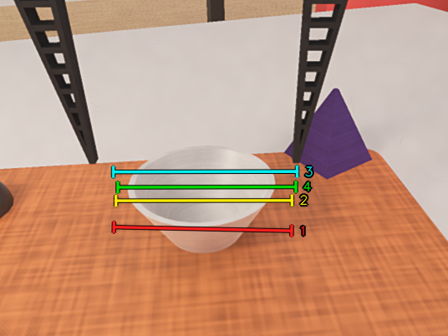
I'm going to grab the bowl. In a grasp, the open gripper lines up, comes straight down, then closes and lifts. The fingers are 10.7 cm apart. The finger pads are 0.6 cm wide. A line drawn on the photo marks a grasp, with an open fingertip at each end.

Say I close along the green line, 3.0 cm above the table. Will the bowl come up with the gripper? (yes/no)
yes
